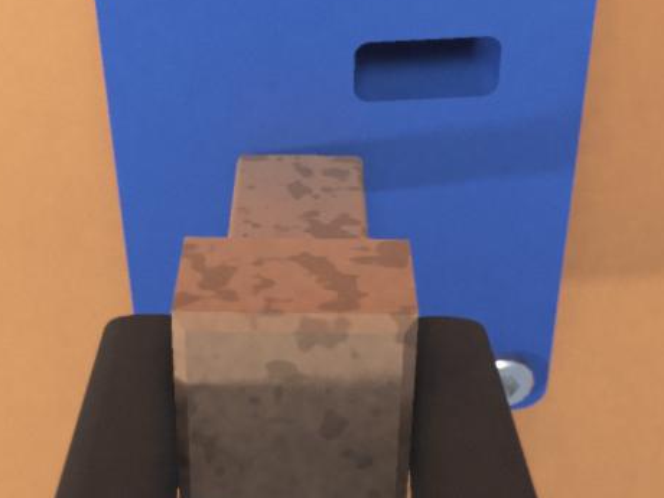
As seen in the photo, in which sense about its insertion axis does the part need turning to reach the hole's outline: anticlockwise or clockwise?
anticlockwise

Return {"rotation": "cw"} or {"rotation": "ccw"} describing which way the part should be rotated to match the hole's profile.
{"rotation": "ccw"}

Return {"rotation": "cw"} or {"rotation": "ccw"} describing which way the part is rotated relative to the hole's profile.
{"rotation": "cw"}

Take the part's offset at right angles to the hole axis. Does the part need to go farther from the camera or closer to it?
Closer to the camera, by 9 mm.

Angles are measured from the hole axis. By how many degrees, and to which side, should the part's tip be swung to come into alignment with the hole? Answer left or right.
2 degrees, left

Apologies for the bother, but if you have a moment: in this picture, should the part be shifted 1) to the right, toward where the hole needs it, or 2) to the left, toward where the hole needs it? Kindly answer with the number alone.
1

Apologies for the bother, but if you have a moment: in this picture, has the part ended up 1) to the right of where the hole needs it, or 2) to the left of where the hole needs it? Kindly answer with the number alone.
2

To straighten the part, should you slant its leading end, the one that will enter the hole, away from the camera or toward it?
toward
